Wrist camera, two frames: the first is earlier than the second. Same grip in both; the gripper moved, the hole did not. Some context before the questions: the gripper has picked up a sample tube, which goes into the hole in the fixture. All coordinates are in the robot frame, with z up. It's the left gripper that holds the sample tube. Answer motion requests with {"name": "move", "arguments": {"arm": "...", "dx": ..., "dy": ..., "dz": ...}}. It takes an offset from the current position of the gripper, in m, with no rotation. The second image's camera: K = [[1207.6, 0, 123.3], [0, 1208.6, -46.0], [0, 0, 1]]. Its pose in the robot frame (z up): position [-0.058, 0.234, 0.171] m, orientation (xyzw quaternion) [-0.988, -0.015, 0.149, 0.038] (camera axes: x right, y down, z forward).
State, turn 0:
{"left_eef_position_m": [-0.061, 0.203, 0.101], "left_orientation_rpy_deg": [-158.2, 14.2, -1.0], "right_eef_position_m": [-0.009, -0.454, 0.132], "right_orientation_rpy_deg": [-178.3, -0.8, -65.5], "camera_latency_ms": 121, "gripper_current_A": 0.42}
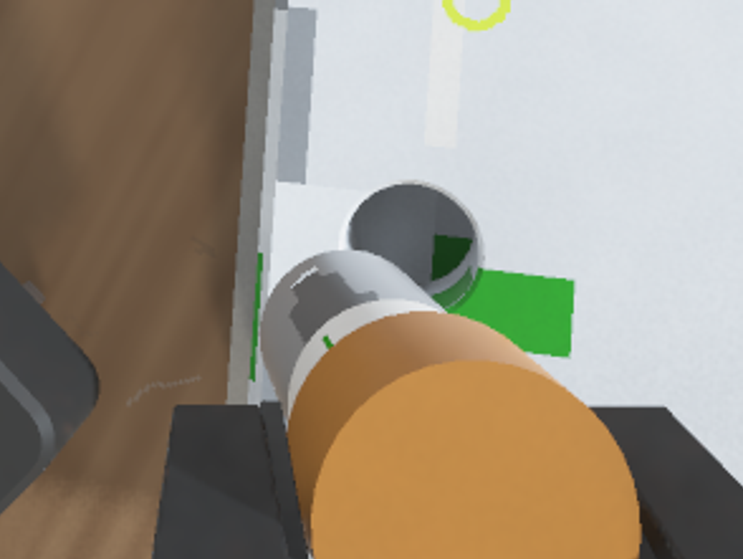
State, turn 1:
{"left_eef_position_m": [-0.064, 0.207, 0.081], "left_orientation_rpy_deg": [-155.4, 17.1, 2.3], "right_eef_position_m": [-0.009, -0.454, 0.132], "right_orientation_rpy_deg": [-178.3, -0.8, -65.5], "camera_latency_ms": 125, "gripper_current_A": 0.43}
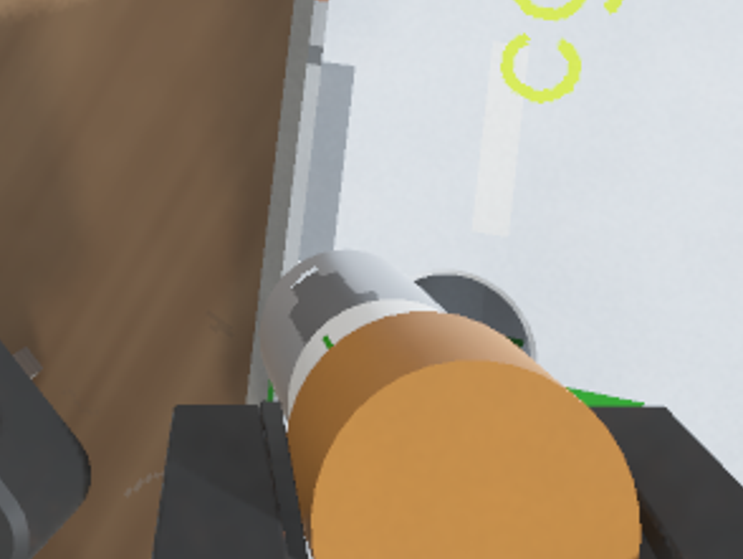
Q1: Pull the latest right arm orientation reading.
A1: [-178.3, -0.8, -65.5]
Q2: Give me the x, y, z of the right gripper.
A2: [-0.009, -0.454, 0.132]
